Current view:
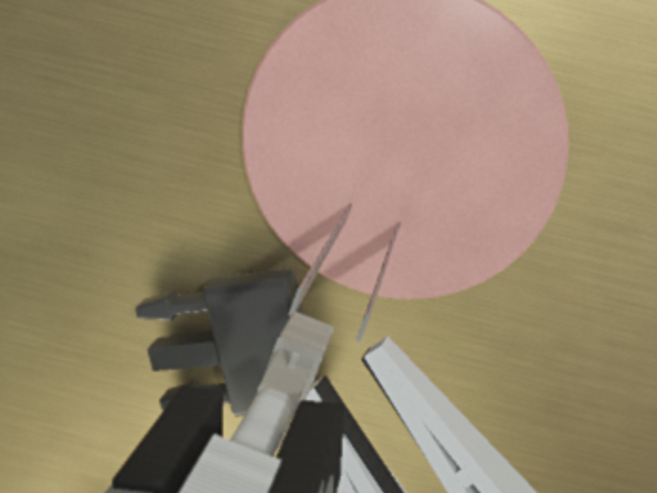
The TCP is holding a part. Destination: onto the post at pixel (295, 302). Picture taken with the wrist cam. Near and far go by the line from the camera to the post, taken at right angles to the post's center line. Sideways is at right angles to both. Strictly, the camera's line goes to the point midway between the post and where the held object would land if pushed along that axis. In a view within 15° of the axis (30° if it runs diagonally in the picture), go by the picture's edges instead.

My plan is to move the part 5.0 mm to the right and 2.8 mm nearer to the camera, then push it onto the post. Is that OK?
No. That move goes the wrong way. Move the part 5.0 mm to the left and 2.8 mm nearer to the camera. Then push it straight on.
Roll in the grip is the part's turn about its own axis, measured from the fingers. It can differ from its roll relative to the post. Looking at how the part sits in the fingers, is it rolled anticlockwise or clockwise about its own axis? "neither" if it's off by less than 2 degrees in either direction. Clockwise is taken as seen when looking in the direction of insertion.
Clockwise
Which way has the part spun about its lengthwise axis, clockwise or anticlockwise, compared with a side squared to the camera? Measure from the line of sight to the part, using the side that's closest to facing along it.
Anticlockwise
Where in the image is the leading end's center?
[302, 348]
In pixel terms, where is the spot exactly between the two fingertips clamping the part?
[261, 432]
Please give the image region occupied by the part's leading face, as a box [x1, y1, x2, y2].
[271, 310, 334, 386]
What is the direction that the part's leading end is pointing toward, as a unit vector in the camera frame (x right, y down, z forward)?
[0.07, -0.21, 0.98]
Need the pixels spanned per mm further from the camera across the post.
5.0
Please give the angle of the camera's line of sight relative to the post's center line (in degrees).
31.2 degrees
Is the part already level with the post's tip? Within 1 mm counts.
No
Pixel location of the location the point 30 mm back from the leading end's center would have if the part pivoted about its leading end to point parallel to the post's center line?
[239, 477]
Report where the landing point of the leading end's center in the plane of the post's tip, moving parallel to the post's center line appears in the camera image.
[313, 326]
